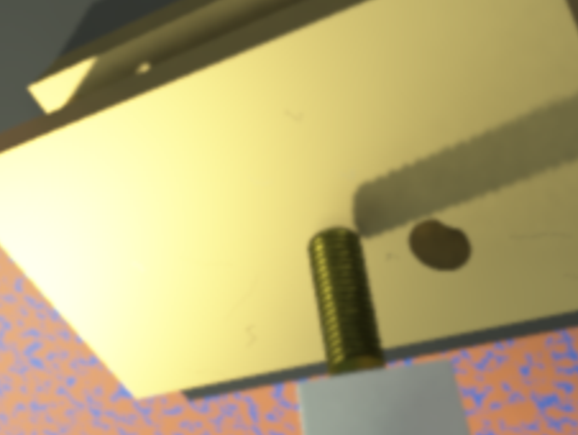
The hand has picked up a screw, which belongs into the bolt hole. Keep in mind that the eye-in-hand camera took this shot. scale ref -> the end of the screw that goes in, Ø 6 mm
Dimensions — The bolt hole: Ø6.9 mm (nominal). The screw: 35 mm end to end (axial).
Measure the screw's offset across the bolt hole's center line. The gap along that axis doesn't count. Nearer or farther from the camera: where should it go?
nearer
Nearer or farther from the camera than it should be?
farther
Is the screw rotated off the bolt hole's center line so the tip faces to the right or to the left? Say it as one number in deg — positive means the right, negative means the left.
-27
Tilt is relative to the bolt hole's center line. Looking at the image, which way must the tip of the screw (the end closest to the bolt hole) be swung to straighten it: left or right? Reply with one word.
right
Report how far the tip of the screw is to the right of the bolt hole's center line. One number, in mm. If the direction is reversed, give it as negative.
-10.1
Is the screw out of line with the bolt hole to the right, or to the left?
left
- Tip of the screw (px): (334, 244)
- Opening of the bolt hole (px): (439, 245)
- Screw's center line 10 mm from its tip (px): (347, 318)
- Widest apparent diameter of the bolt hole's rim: 65 px
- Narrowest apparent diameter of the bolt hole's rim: 50 px
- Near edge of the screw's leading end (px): (341, 225)
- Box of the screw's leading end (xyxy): [307, 225, 361, 263]
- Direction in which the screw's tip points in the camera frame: [-0.16, -0.83, 0.53]
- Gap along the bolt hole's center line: 2.4 mm
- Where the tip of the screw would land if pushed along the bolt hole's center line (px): (341, 230)
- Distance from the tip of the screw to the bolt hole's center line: 10.9 mm
